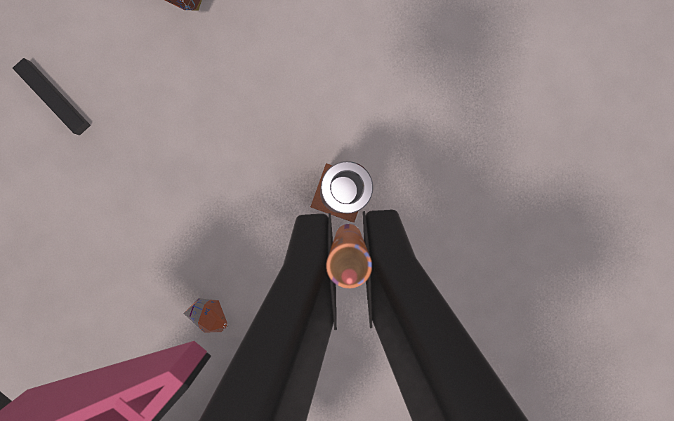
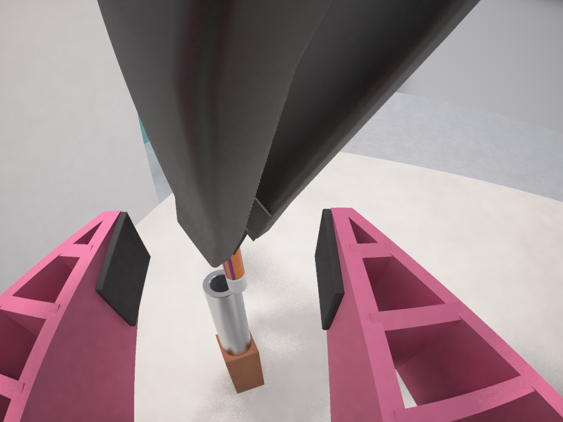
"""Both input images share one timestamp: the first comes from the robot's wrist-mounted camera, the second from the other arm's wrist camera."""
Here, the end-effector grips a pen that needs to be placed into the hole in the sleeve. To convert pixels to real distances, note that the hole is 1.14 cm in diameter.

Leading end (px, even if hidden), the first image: (348, 234)
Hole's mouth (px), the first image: (347, 187)
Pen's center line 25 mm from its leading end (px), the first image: (348, 240)
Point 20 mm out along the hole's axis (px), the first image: (350, 184)
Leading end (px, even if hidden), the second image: (238, 286)
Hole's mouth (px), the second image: (221, 282)
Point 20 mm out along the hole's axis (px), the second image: (214, 253)
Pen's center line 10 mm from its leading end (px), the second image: (234, 272)
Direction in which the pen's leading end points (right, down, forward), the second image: [0.04, 0.77, 0.63]
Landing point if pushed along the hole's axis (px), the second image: (241, 302)
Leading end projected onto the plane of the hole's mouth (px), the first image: (346, 233)

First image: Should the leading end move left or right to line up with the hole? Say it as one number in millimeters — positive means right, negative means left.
+0.2

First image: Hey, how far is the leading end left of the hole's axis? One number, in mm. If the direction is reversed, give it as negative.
+0.2

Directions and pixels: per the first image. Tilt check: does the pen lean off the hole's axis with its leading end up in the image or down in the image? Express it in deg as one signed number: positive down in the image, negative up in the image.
-2

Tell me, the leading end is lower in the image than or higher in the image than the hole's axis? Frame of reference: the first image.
Lower

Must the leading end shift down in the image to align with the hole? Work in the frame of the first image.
No

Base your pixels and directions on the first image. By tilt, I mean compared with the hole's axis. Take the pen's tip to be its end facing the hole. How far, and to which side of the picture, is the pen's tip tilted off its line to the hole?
3° to the right

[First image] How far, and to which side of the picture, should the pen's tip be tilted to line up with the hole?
3° to the left
